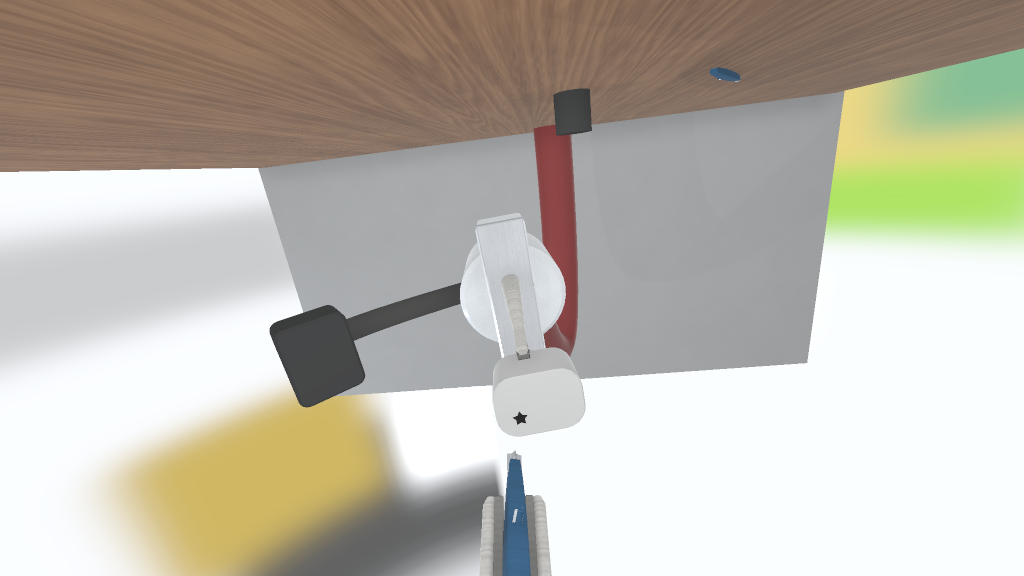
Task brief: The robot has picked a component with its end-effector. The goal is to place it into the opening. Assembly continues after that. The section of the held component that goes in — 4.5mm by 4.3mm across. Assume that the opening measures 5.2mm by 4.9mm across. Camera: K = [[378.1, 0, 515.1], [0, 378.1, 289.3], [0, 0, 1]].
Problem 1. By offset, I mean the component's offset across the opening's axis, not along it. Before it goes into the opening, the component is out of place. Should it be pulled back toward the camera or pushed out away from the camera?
Pulled back
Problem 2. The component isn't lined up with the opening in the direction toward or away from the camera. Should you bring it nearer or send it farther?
Nearer
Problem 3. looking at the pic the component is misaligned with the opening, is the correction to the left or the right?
to the right
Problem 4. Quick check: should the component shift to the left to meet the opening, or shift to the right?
It should shift to the right.
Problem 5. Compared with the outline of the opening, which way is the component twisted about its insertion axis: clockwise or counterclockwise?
It's twisted clockwise.
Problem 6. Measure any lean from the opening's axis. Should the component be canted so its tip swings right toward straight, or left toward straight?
Left
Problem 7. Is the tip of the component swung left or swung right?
It's swung right.
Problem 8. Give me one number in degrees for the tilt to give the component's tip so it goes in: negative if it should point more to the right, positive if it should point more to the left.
+2°
